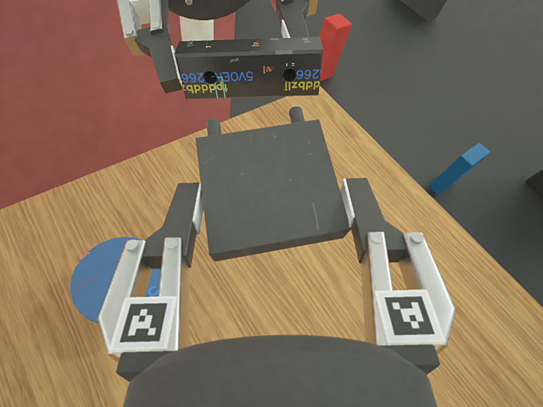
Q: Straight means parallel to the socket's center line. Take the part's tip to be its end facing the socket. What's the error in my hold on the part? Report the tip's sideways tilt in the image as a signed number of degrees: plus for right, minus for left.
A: -11°
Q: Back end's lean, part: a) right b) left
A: a
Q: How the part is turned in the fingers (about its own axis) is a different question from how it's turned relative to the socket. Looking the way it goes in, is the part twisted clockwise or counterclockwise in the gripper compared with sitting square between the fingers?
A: It's twisted clockwise in the gripper.
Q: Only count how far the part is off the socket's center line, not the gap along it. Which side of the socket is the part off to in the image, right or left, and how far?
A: Right, 3.1 mm
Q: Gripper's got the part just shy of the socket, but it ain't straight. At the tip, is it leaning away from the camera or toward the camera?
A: Toward
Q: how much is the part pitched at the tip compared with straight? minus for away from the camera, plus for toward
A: +18°
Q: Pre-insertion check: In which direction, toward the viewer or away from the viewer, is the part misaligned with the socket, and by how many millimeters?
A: Away from the viewer, 8.9 mm
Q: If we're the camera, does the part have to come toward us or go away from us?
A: toward us
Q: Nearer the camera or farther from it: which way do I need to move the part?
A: Nearer the camera.
